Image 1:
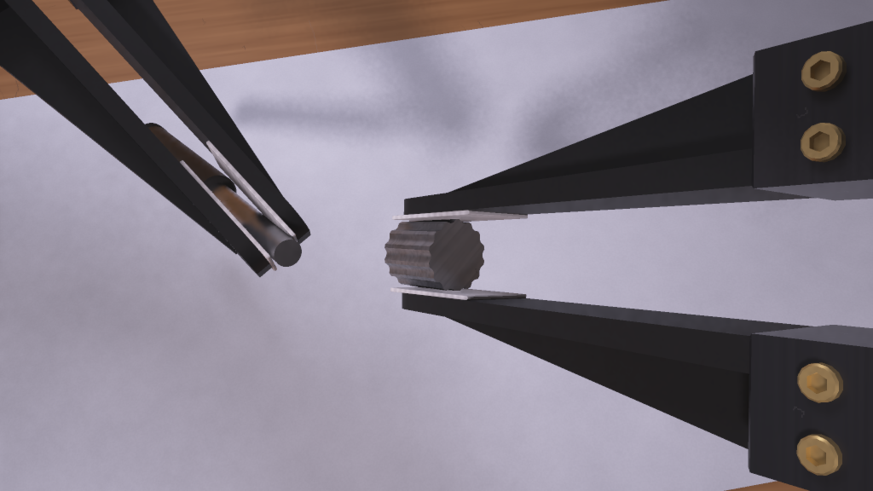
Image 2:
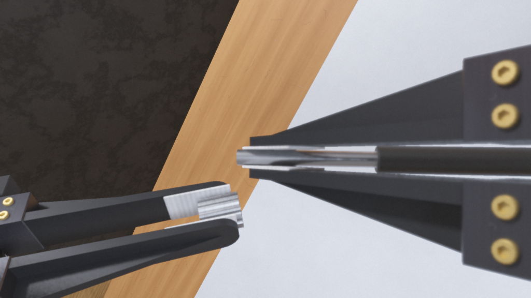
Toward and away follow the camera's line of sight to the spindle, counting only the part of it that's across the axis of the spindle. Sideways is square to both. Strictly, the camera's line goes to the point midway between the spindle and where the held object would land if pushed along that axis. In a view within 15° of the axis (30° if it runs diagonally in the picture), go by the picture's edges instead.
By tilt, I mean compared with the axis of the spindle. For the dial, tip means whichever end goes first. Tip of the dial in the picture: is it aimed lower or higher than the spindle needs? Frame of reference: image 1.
lower
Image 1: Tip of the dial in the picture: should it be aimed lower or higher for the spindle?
higher
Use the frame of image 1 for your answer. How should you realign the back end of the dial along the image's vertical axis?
Tilt it down
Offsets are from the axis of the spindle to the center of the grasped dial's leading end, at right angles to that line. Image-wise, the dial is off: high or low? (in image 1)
High
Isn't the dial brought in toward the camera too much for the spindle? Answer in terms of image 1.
No
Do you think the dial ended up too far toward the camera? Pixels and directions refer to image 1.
No
